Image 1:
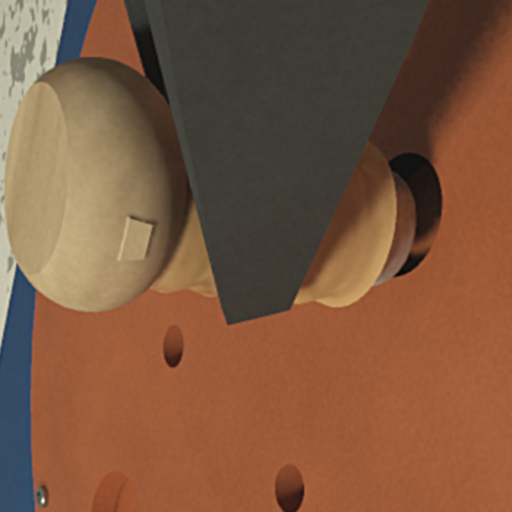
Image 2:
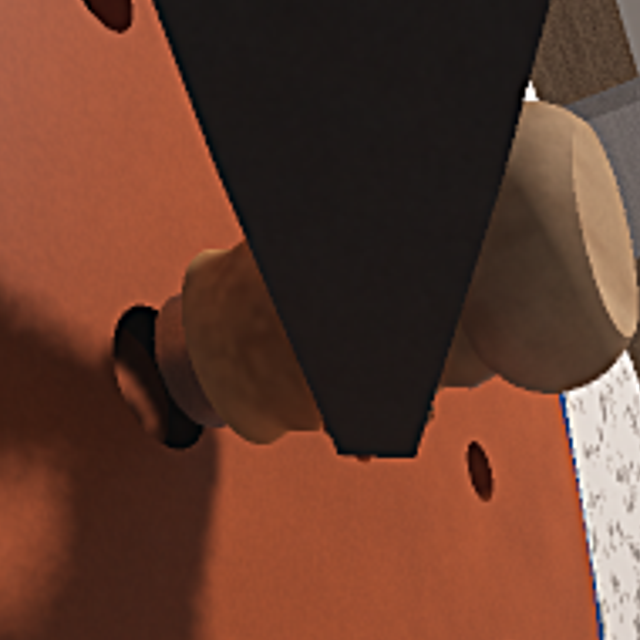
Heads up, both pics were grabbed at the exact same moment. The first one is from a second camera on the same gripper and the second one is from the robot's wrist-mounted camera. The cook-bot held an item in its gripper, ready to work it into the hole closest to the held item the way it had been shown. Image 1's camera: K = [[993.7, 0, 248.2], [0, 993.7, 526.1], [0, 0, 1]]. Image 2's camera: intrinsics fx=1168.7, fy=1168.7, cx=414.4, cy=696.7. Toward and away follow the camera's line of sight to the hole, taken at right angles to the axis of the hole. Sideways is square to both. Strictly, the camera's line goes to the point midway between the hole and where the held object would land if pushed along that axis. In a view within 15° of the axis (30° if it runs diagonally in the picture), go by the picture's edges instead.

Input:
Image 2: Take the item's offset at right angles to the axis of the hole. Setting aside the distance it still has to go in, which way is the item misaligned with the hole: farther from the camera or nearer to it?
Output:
Farther

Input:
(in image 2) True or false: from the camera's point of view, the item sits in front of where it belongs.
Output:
False
